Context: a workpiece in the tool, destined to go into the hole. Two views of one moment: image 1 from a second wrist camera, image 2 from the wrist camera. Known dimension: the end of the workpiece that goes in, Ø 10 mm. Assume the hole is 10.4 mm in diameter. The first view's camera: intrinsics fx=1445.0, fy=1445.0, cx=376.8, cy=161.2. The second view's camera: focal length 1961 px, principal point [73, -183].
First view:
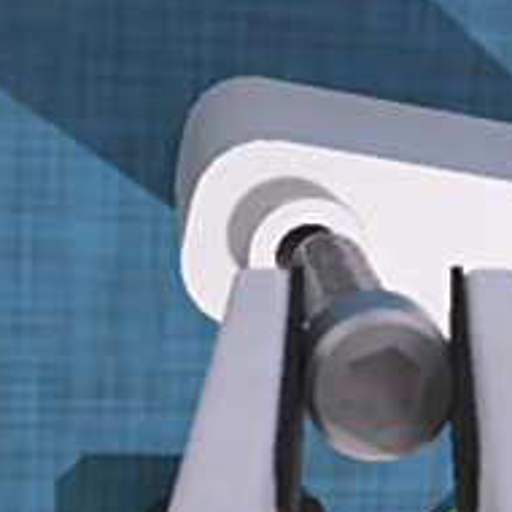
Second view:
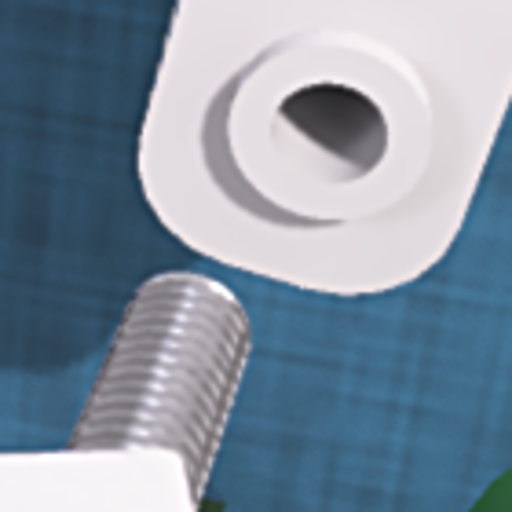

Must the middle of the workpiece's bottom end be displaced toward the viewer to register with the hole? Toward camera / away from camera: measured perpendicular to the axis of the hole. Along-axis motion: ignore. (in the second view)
yes

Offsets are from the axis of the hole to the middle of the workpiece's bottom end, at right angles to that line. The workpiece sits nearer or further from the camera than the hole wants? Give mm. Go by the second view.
Further, 1 mm.

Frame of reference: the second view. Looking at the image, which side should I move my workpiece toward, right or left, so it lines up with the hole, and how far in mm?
Right, 9 mm

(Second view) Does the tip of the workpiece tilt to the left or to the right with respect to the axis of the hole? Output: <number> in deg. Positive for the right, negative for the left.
6.6

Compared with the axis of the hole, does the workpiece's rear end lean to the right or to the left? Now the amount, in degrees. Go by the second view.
left, 6.6 degrees
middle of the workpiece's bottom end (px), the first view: [328, 268]
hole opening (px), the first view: [309, 256]
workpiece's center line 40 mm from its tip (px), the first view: [374, 368]
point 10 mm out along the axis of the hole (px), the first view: [317, 281]
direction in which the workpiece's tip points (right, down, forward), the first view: [-0.15, -0.18, 0.97]
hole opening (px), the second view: [329, 134]
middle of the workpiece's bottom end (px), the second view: [189, 323]
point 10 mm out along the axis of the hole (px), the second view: [323, 196]
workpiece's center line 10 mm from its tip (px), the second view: [158, 407]
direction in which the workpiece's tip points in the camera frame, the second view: [0.28, -0.37, 0.89]
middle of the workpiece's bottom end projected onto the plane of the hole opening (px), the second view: [225, 130]
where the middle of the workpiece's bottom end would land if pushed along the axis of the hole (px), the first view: [304, 197]
